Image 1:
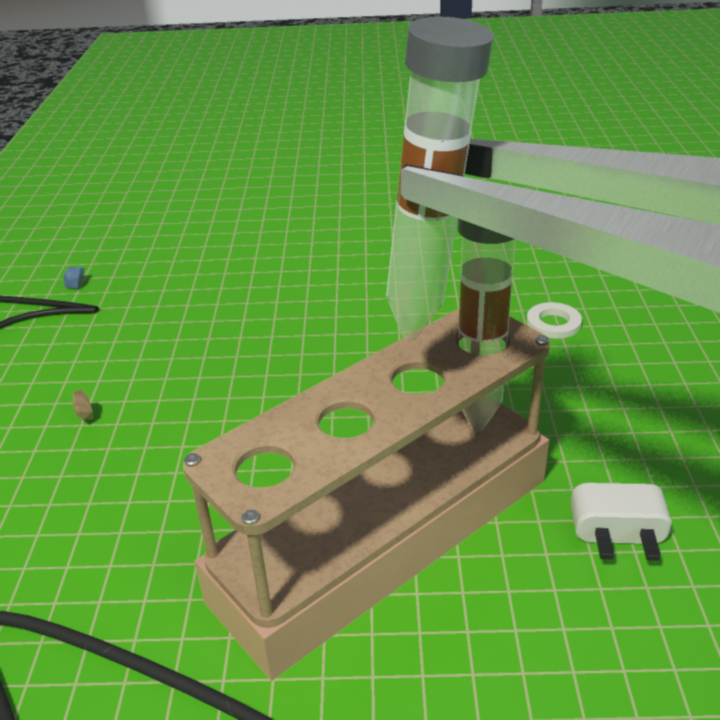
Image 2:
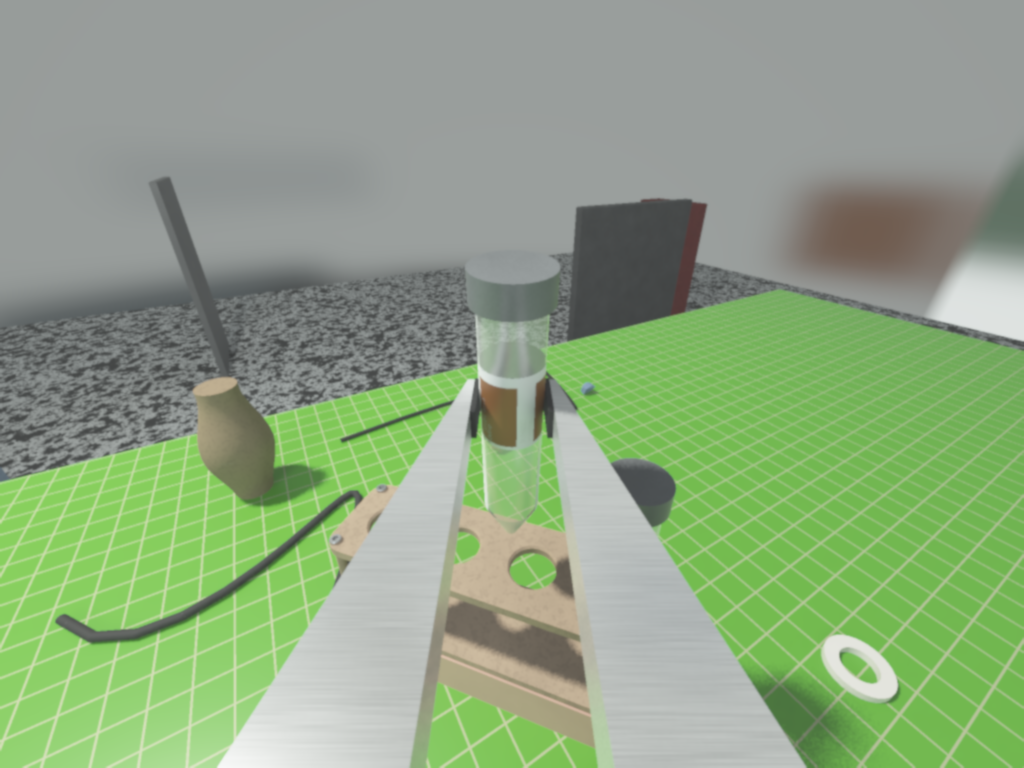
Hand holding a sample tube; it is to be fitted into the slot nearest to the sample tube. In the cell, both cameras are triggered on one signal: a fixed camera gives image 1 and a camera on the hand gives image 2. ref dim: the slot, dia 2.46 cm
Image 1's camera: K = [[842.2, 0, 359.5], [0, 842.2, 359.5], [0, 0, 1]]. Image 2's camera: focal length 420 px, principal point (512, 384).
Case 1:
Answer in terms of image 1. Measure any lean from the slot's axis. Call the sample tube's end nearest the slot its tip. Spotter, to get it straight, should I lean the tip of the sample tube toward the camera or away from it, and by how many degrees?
Toward the camera, 3°
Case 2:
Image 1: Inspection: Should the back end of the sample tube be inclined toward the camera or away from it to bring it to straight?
The back end should be inclined 3° away from the camera.
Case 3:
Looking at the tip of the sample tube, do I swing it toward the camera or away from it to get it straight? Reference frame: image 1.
Toward
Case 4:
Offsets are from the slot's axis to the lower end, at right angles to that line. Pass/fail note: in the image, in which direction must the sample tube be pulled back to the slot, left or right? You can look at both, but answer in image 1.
Right
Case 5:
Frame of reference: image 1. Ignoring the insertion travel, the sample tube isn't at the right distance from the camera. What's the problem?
It's too close to the camera.
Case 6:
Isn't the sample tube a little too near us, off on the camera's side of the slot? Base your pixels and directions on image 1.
Yes
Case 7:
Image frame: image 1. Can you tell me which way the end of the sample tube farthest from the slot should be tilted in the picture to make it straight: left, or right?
Left
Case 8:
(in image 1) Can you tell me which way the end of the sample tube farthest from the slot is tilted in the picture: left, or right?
Right
